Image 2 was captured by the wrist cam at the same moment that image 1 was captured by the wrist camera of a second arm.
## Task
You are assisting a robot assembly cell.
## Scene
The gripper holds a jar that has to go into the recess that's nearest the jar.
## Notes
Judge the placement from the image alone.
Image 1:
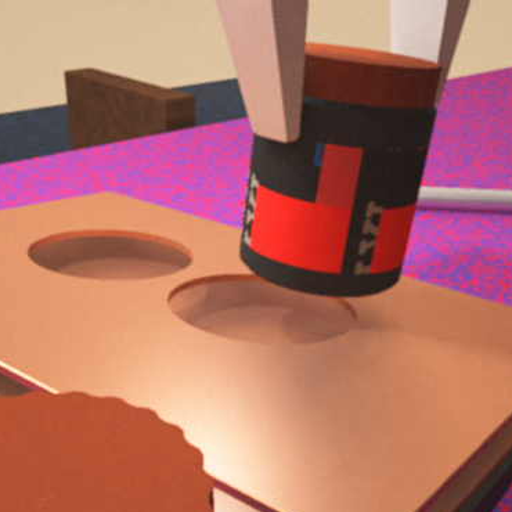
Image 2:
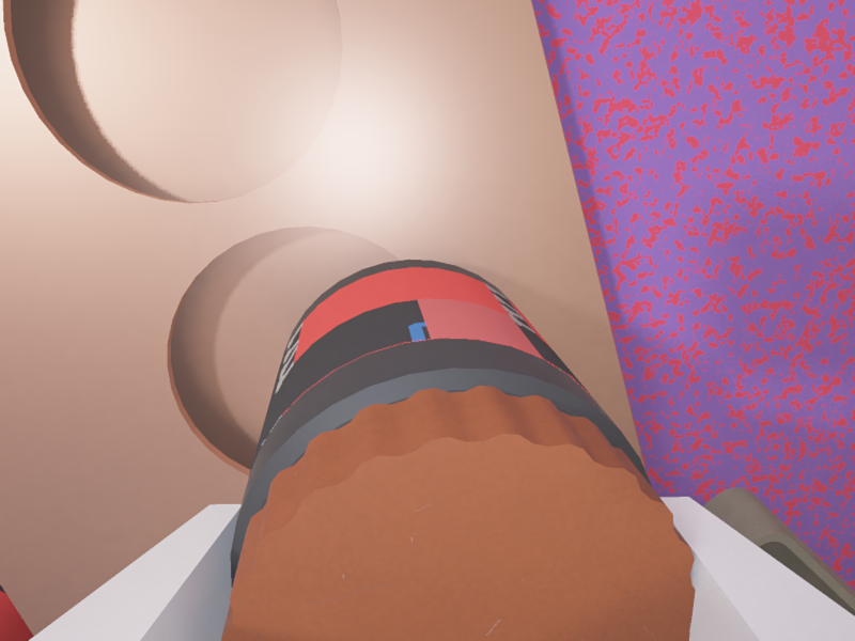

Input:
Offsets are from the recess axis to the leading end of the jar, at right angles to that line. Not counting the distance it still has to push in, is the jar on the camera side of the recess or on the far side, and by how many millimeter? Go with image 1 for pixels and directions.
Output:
On the far side, 14.7 mm.
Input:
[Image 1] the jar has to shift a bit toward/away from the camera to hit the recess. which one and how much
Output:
toward, 14.7 mm
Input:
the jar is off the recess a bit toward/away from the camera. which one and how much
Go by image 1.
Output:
away, 14.7 mm
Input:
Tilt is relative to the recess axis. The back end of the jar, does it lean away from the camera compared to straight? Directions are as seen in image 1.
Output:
No
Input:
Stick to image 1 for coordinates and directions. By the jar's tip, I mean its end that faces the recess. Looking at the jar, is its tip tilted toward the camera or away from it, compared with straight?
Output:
away
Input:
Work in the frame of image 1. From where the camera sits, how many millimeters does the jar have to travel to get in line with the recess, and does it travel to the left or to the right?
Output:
18.8 mm, to the left
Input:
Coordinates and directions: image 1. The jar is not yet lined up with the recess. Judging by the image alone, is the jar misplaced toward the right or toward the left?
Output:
Toward the right
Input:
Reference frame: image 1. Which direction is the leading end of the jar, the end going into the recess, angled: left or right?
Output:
left
